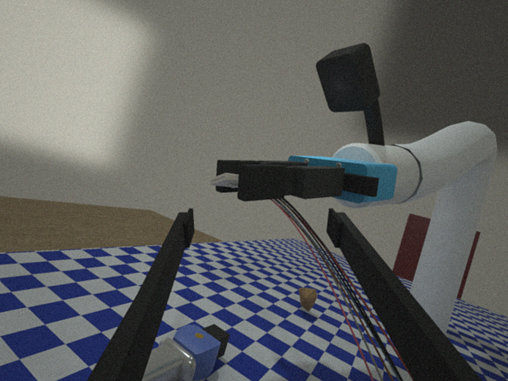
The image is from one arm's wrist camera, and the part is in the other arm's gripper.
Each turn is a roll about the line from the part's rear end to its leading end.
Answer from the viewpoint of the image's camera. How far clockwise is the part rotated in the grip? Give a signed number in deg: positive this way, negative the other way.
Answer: -19
